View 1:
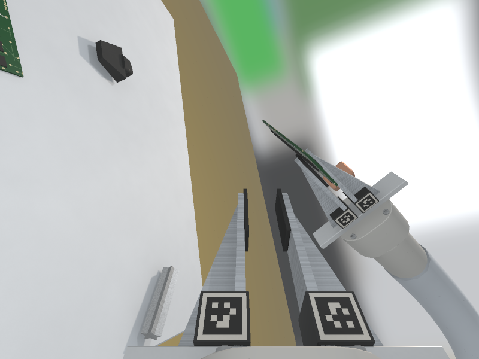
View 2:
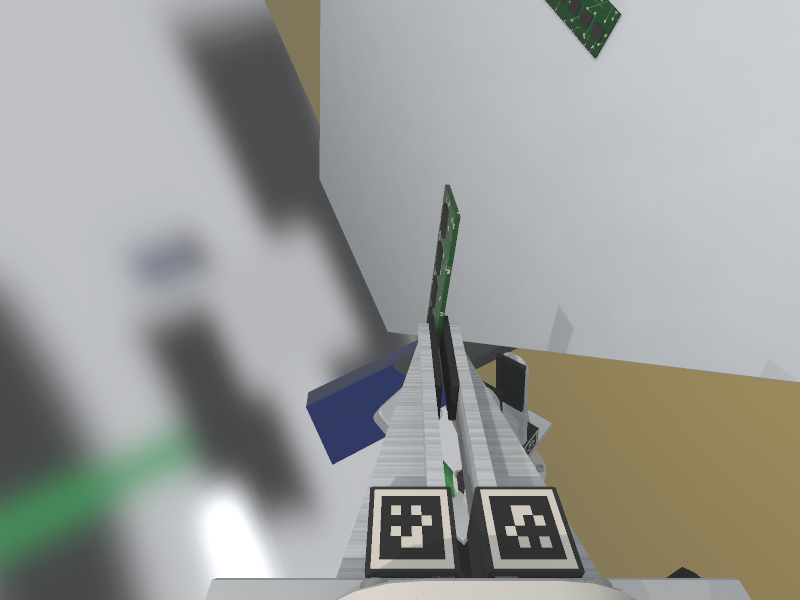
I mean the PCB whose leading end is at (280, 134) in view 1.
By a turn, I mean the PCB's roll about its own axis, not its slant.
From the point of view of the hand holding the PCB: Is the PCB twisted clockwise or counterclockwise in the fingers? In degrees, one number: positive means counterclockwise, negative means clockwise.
-4
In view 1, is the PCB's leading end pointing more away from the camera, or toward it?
toward
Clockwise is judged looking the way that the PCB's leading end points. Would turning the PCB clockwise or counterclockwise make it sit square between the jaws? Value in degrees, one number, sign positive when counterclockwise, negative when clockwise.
4
